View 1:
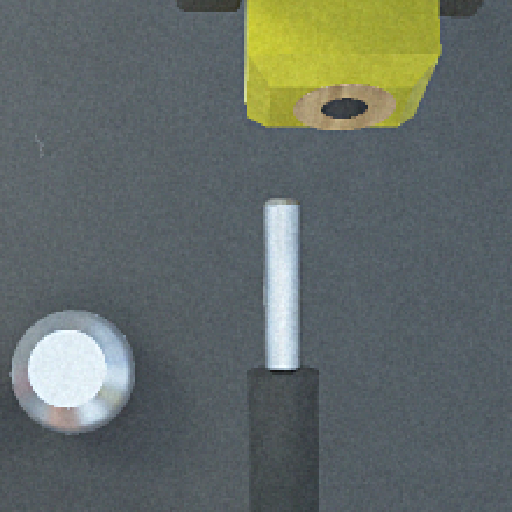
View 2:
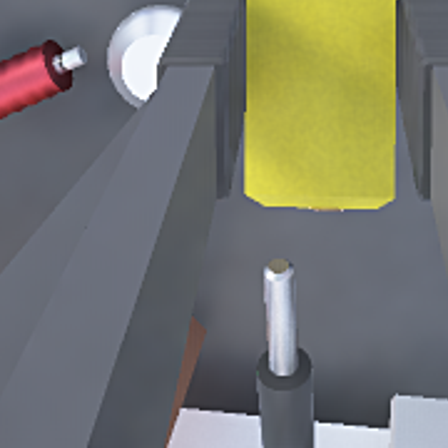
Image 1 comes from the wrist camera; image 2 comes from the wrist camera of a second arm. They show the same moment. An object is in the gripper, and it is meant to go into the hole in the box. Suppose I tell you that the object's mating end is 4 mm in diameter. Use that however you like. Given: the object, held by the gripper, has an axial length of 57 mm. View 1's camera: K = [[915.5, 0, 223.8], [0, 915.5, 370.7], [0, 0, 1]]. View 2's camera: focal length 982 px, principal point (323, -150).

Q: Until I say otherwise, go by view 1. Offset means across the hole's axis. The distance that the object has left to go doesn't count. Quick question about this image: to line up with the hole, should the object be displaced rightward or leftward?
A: It should be displaced rightward.
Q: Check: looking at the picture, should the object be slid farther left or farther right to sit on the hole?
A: Farther right
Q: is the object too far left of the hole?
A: yes
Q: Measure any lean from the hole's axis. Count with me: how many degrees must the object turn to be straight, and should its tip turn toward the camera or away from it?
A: 21 degrees, away from the camera.
